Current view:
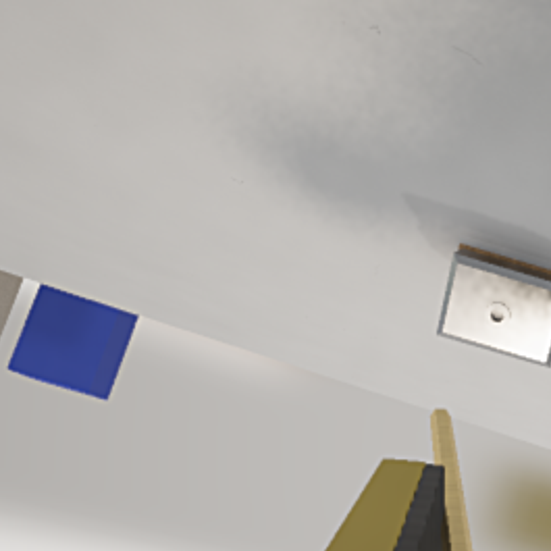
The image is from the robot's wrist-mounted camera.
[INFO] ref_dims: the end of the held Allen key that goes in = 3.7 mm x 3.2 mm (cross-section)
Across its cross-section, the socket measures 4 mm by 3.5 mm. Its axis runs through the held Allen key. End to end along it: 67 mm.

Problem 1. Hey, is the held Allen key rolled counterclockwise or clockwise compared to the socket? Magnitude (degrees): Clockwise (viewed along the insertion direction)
Hard to tell from this view: somewhere between 4° clockwise and 32° counterclockwise. A closer look or another angle would help.

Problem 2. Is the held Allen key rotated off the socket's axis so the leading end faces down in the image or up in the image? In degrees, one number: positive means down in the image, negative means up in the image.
-4

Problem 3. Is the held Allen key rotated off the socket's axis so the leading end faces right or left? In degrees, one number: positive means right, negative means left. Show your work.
Leading end at [440, 416]
30 mm back along its center line: [451, 499]
If it were straight, that would be at [391, 488]
The difference has a component of 56.2 px right
At about 7.12 px/mm, that's 56.2 / 7.12 = 7.9 mm
Its tail end leans asin(7.9 / 30) = 15° that way, so its leading end points left
Answer: -15

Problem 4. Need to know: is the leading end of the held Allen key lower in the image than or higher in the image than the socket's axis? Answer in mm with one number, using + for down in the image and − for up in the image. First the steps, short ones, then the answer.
Leading end at [440, 416], socket at [497, 315]
Gap along the axis ≈ 71.5 mm
Pushed straight in, it lands at [499, 328]
Its miss has a component of 12.7 px down in the image
Scale that way ≈ 3.71 px/mm
Offset = 12.7 / 3.71 = 3.4 mm
Answer: 3.4
